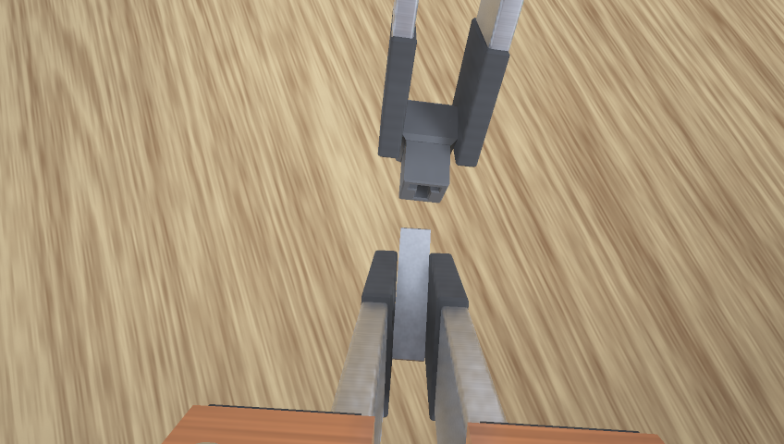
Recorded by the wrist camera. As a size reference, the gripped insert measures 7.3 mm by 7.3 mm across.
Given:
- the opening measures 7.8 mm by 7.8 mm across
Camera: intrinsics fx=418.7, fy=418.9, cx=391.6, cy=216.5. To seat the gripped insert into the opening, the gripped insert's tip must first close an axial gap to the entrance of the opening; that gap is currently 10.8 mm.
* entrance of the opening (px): [422, 192]
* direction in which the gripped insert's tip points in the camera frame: [0.07, -0.94, 0.32]
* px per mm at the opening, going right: 3.9
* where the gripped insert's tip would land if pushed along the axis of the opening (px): [417, 193]
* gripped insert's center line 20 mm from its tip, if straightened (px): [410, 312]

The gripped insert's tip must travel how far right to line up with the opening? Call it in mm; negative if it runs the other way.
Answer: 1.4

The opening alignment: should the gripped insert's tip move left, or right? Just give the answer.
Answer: right

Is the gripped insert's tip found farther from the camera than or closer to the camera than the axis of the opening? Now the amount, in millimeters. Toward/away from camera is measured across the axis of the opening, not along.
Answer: 0.4 mm farther

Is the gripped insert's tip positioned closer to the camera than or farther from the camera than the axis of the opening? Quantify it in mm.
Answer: 0.4 mm farther
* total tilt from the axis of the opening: 3 degrees
